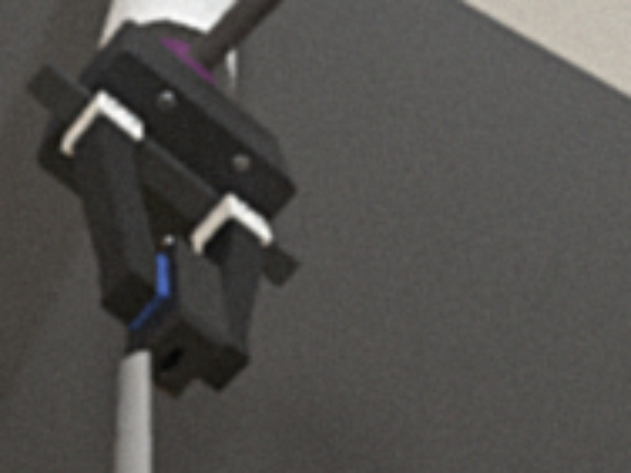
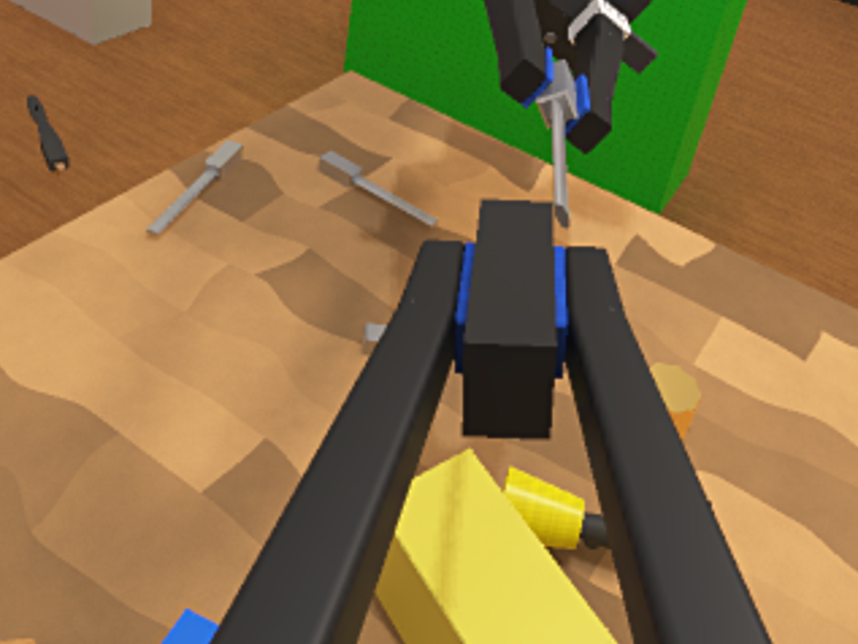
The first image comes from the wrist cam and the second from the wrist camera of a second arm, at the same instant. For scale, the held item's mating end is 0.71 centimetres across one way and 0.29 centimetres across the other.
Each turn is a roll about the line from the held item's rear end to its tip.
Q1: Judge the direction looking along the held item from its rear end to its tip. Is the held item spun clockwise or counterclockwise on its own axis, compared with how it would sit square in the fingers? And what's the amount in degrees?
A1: 28.8° counterclockwise

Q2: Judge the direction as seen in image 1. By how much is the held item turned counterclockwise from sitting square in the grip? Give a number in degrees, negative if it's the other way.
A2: 28.8

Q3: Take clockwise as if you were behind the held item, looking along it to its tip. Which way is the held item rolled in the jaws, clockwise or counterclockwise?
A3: Counterclockwise
